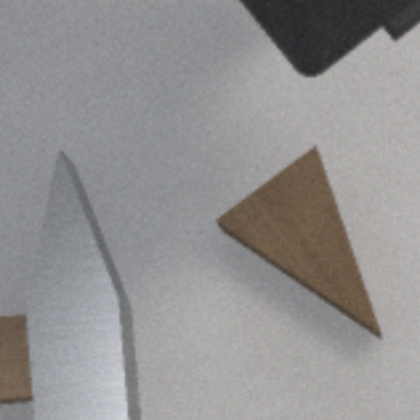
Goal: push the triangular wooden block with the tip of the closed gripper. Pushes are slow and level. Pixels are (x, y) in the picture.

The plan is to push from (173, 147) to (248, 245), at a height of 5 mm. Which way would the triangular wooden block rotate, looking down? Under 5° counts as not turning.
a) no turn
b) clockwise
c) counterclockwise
c
